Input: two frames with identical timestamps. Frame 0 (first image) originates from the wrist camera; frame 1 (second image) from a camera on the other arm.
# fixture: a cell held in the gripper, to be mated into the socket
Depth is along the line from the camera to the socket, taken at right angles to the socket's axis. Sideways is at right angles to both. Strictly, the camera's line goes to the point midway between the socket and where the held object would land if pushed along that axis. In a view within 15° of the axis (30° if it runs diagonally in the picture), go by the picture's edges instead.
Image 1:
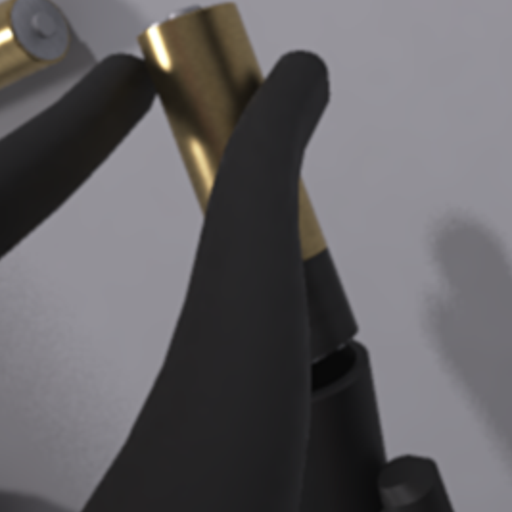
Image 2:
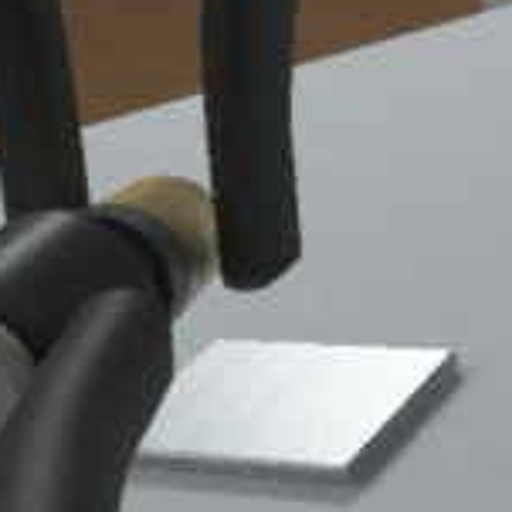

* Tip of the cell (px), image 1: (311, 352)
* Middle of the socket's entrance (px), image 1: (304, 366)
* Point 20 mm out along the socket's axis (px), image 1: (280, 234)
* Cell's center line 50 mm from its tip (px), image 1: (186, 18)
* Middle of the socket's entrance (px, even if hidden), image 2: (66, 307)
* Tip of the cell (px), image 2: (92, 294)
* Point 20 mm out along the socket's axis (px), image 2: (153, 236)
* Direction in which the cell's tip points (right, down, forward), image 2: [0.10, 0.07, -0.99]
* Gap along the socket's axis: 2.3 mm
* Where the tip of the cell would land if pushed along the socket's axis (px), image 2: (82, 303)
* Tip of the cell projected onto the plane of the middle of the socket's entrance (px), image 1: (314, 367)
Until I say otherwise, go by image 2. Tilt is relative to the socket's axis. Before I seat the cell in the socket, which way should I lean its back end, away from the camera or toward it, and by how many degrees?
Toward the camera, by 19 degrees.
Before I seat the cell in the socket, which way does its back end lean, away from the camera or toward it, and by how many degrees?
Away from the camera, by 19 degrees.
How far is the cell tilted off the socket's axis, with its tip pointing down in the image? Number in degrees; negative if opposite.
0
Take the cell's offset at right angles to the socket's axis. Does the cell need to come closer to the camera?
No.
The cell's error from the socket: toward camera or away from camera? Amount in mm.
Toward camera, 1.4 mm.
